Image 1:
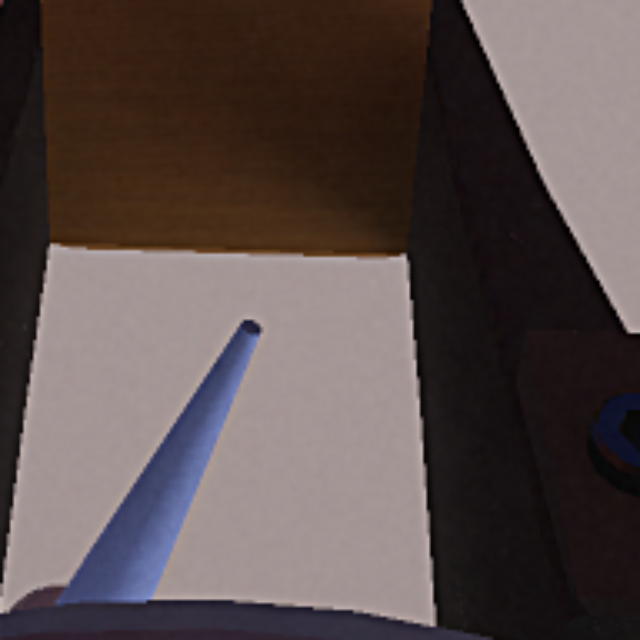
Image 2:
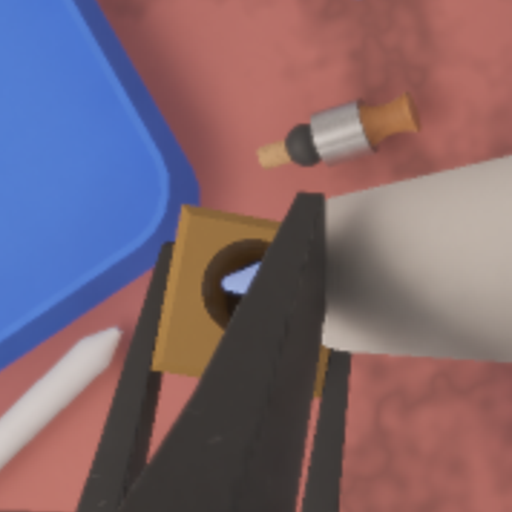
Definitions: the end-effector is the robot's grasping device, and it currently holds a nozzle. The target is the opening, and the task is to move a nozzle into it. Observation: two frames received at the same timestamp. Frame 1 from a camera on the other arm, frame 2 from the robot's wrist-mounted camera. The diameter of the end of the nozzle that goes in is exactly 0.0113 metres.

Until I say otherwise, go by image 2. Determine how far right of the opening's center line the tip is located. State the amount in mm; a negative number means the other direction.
-2.5

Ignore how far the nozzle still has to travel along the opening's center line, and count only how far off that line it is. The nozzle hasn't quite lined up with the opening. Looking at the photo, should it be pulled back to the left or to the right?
It should be pulled back to the right.

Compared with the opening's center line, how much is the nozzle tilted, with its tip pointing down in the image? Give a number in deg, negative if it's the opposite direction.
-1

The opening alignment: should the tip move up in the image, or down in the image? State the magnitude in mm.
Up, 0.1 mm
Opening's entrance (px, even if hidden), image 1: (232, 155)
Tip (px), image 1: (251, 327)
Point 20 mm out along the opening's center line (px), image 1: (227, 319)
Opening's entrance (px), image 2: (252, 288)
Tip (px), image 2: (229, 283)
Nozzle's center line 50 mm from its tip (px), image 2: (338, 274)
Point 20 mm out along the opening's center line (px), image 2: (245, 283)
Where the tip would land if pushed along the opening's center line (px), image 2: (238, 288)
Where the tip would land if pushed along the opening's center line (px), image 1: (258, 159)

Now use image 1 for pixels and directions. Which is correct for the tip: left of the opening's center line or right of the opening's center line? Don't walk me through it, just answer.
Right

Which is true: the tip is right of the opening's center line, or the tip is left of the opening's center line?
Right
